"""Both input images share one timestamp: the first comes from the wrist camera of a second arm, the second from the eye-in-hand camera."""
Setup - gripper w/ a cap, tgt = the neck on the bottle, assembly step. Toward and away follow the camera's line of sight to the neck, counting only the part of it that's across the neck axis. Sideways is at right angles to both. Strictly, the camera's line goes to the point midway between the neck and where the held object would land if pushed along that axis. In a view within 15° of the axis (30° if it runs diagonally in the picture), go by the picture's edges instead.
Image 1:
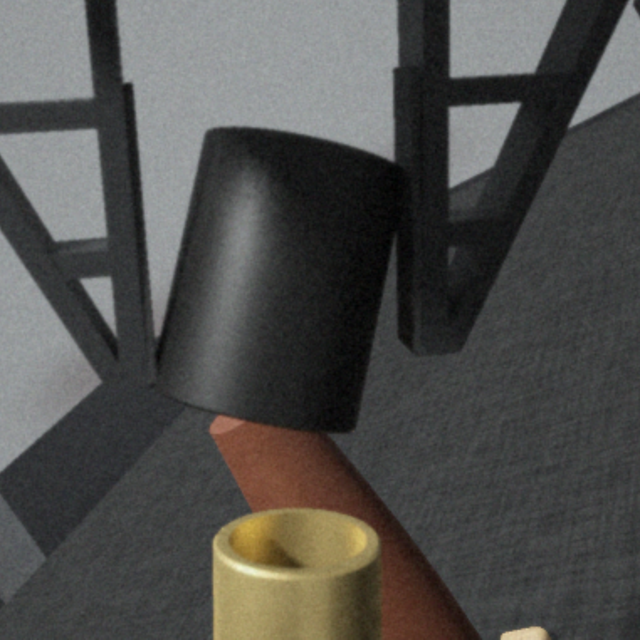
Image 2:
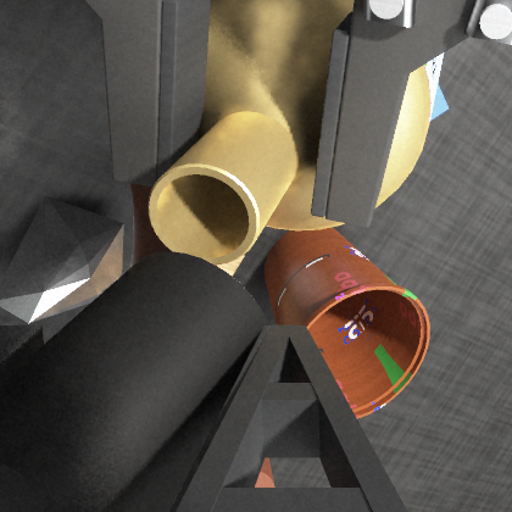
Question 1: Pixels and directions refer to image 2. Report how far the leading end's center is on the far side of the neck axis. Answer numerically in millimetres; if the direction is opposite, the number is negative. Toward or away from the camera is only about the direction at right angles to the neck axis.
+5.2
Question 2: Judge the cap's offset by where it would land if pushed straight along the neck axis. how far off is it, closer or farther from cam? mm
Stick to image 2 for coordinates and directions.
farther, 5.2 mm
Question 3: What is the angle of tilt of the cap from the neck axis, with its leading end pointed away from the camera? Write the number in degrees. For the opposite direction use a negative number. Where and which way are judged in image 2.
-12
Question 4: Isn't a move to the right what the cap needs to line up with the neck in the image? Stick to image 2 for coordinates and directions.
No
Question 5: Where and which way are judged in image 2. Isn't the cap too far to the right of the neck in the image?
Yes
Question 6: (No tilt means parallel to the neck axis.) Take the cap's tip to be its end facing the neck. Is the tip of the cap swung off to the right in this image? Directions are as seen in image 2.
Yes.
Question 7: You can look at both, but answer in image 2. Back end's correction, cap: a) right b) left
a
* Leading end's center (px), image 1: [252, 407]
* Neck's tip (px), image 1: [296, 538]
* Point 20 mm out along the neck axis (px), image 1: [294, 318]
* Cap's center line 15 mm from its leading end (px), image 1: [283, 260]
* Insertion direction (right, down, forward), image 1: [0.01, 1.00, 0.04]
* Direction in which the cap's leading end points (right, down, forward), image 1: [-0.21, 0.98, -0.08]
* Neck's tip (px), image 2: [202, 216]
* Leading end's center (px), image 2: [199, 322]
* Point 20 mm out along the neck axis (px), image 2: [122, 317]
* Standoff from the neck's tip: 10.0 mm
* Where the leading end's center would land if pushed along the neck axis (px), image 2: [230, 272]
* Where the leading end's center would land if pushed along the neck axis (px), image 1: [253, 506]
